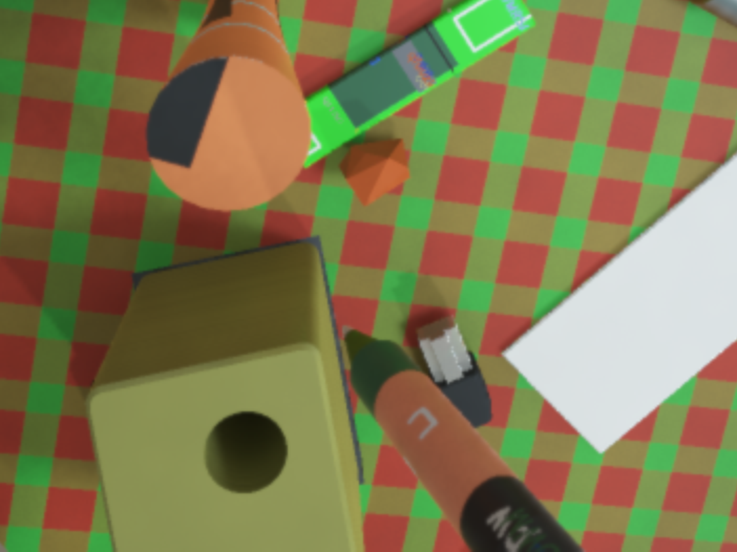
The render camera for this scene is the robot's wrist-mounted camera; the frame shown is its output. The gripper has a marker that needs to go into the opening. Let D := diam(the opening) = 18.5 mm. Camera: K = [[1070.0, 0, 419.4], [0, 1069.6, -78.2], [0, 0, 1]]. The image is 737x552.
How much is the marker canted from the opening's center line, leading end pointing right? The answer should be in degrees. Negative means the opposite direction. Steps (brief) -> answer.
Leading end at [344, 328]
50 mm back along its center line: [432, 436]
If it were straight, that would be at [353, 440]
The difference has a component of 80.0 px right
At about 5.66 px/mm, that's 80.0 / 5.66 = 14.1 mm
Its back end leans asin(14.1 / 50) = 16° that way, so its leading end points left
So: -16
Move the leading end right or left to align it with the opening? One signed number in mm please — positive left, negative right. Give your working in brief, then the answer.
Leading end at [344, 328], opening at [245, 452]
Gap along the axis ≈ 3.2 mm
Pushed straight in, it lands at [344, 322]
Its miss has a component of 94.0 px right
Scale that way ≈ 4.51 px/mm
Offset = 94.0 / 4.51 = 20.8 mm
So: 20.8
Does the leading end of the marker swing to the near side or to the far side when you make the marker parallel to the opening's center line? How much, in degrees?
0°
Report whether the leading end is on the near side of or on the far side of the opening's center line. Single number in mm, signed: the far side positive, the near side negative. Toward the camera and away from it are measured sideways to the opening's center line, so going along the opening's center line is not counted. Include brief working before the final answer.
Leading end at [344, 328], opening at [245, 452]
Gap along the axis ≈ 3.2 mm
Pushed straight in, it lands at [344, 322]
Its miss has a component of 128.9 px to the near side
Scale that way ≈ 4.45 px/mm
Offset = 128.9 / 4.45 = 29.0 mm
So: -29.0
